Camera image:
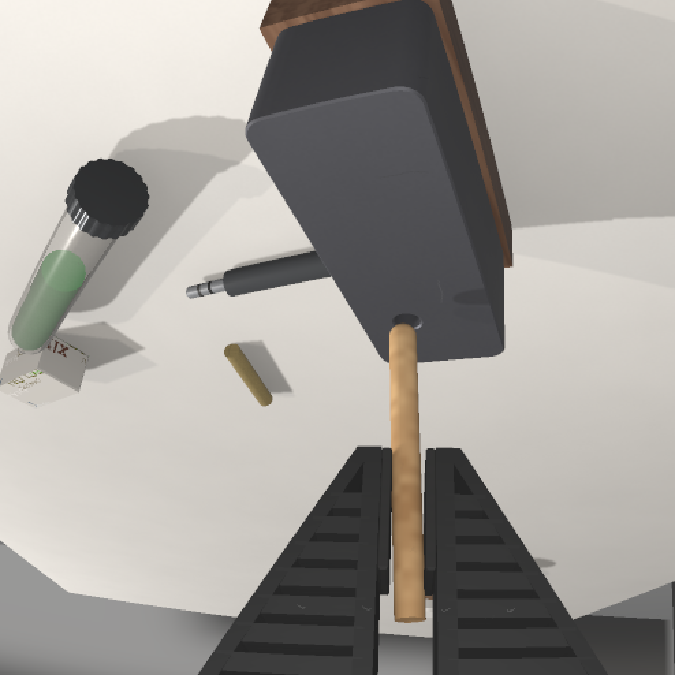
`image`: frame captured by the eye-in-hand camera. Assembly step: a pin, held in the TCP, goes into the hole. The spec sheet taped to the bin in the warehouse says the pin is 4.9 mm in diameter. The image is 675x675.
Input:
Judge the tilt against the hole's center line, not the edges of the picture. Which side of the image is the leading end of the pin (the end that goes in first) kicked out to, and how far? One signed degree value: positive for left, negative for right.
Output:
5°

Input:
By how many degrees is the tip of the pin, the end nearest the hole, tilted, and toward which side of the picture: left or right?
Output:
5° to the left

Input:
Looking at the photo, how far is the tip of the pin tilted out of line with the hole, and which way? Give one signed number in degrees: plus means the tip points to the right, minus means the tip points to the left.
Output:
-5°

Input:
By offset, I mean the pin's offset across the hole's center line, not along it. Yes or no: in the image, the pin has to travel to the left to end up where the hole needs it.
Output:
No

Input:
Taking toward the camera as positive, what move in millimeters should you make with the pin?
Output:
-6.0 mm
